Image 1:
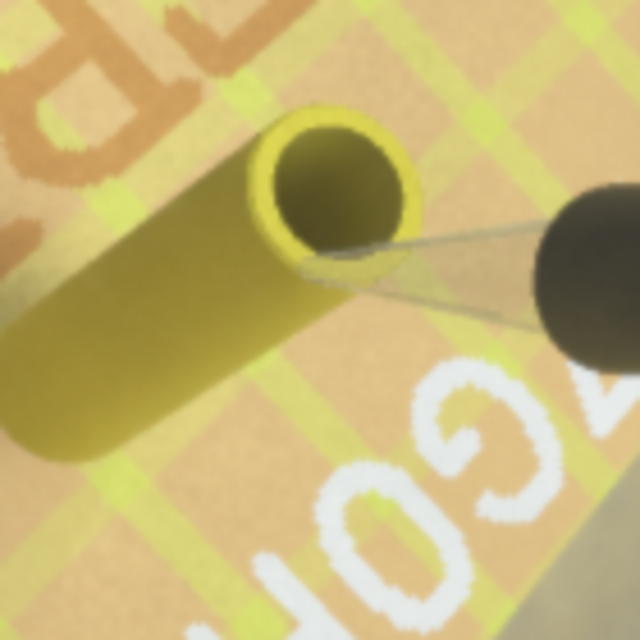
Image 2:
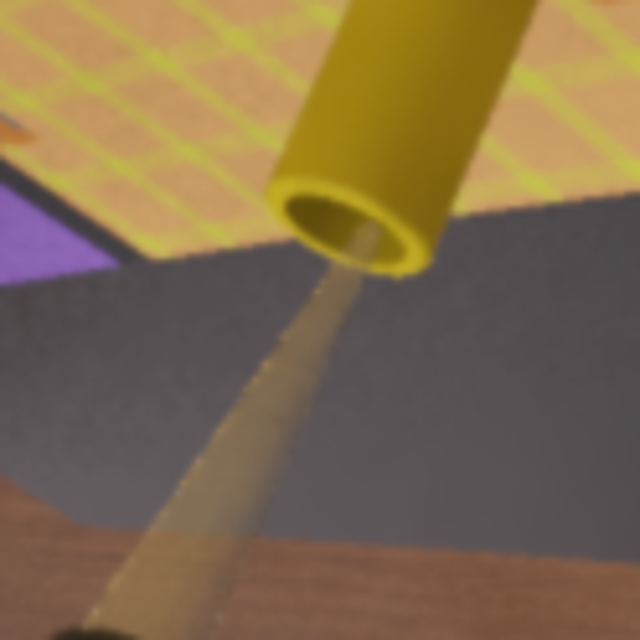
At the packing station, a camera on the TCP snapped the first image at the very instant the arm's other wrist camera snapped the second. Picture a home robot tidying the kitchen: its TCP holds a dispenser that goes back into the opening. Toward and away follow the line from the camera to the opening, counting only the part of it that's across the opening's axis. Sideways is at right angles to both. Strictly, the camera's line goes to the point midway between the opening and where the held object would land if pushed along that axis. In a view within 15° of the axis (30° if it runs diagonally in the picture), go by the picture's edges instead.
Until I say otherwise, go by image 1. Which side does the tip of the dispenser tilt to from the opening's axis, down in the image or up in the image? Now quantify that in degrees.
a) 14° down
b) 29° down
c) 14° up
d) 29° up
c

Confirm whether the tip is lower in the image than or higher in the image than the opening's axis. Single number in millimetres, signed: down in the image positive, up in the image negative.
3.3

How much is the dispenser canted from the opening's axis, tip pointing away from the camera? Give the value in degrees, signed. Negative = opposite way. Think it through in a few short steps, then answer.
Tip at [308, 268]
30 mm back along its center line: [501, 274]
If it were straight, that would be at [509, 133]
The difference has a component of 75.3 px towards the camera
At about 12.93 px/mm, that's 75.3 / 12.93 = 5.8 mm
Its rear end leans asin(5.8 / 30) = 11° that way, so its tip points away from the camera
Answer: 11

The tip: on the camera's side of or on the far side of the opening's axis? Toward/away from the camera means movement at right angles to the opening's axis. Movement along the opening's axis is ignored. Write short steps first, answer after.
Image 1: tip at [308, 268], opening at [339, 192]
Image 2: tip at [371, 230], opening at [345, 230]
Let g be the gap along the axis, d the offset away from image 1's camera, and s the offset downward in image 1
s ≈ 3.3 mm
In image 1 it looks -4.9 mm out along the axis: 0.53 g + 0.85 d - 0.01 s = -4.9
In image 2 it looks -0.8 mm out along the axis: 0.93 g + 0.3 d - 0.24 s = -0.8
Solving: g = 2.3 mm, d = -7.2 mm
Answer: Camera's side
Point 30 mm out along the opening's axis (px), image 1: [536, 53]
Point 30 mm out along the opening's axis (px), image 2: [197, 559]
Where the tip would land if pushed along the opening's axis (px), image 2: [381, 206]
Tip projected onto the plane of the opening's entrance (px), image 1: [295, 277]

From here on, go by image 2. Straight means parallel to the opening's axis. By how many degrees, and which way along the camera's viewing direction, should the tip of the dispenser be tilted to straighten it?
18° toward the camera

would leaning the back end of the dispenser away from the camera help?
yes
